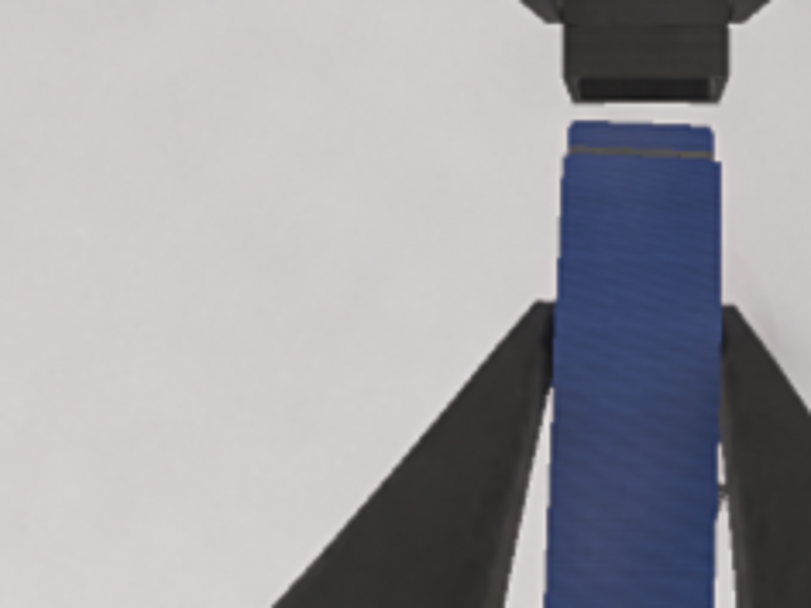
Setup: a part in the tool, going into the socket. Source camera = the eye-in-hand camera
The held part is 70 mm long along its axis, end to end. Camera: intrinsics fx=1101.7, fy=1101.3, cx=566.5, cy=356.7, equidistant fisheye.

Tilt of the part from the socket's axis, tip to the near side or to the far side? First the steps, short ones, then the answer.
If it were straight, the part would be seen about 82° from end-on
It's seen about 69° from end-on
Its rear end leans 82 - 69 = 13° to the near side, so its tip points to the far side
=> Far side
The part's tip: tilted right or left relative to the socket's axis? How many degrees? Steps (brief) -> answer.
Tip at [638, 147]
50 mm back along its center line: [629, 484]
If it were straight, that would be at [637, 480]
The difference has a component of 7.2 px left
At about 6.86 px/mm, that's 7.2 / 6.86 = 1.0 mm
Its rear end leans asin(1.0 / 50) = 1° that way, so its tip points right
=> Right, 1°
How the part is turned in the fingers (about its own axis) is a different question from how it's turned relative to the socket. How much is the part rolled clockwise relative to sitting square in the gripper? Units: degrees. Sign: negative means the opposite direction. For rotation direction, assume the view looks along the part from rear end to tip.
3
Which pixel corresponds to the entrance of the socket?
[645, 90]
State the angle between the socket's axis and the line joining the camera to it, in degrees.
80°
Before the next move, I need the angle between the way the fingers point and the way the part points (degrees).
56°
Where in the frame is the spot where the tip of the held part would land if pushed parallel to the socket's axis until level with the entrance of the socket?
[637, 78]
